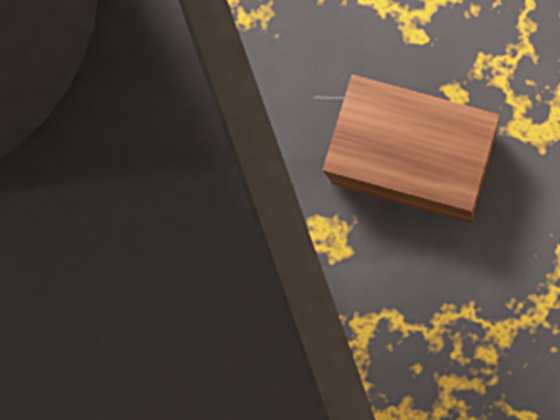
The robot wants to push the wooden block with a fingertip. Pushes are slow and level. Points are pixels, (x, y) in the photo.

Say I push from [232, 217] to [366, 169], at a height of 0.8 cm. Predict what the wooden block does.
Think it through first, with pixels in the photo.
In the photo, it goes mostly right.
The center of mass is at [413, 150].
The push's line passes through the center of mass.
Pushing right, through the center of mass, slides it with almost no turn.
Answer: It slides along with almost no turn.
